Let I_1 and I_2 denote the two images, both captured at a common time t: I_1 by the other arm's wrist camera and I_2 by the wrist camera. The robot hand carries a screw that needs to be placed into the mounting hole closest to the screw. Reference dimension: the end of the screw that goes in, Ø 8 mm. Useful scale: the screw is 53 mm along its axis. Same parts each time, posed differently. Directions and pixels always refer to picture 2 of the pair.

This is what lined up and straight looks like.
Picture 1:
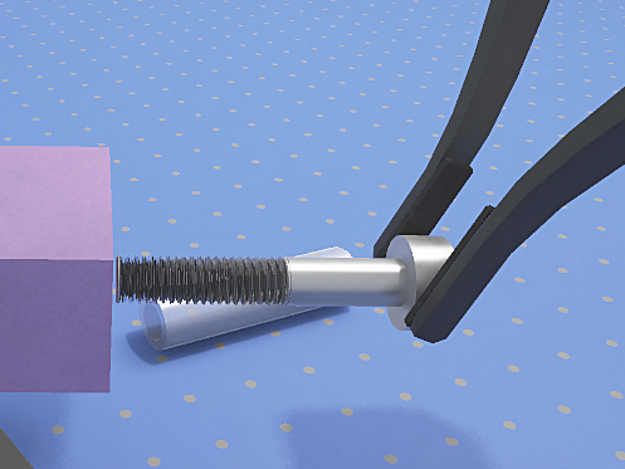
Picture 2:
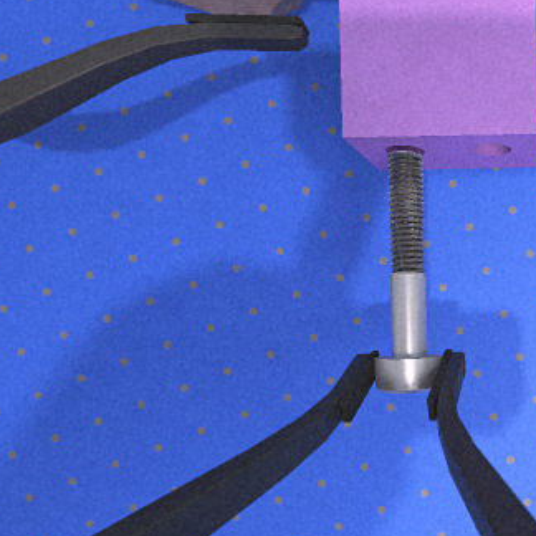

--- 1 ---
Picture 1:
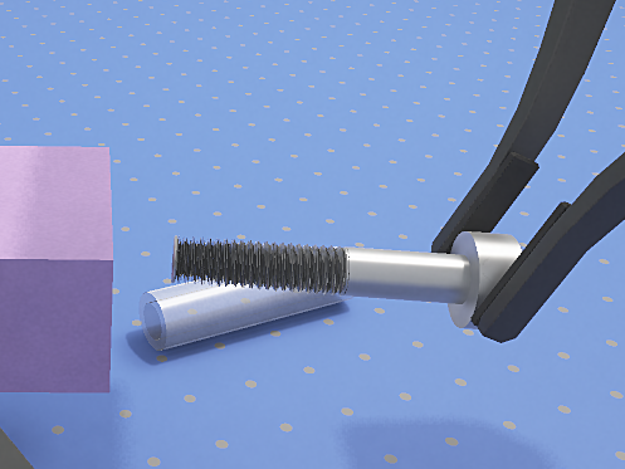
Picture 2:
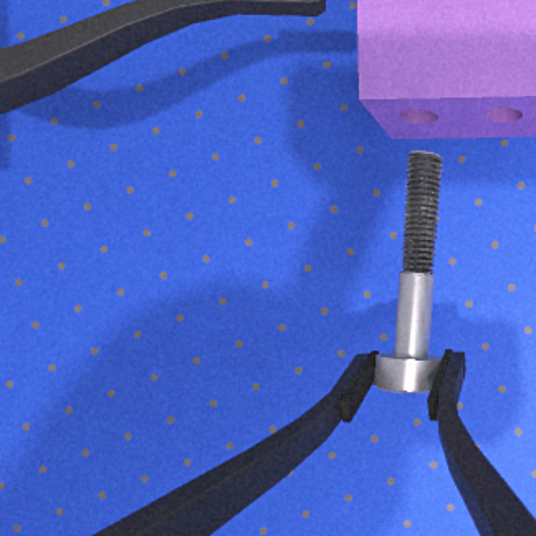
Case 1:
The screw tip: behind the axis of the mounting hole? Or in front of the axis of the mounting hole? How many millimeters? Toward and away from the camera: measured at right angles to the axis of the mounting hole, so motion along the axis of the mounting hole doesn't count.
3.1 mm in front
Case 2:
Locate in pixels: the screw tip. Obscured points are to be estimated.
[425, 155]
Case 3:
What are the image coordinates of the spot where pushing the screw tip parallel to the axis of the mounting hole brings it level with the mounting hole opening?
[425, 111]
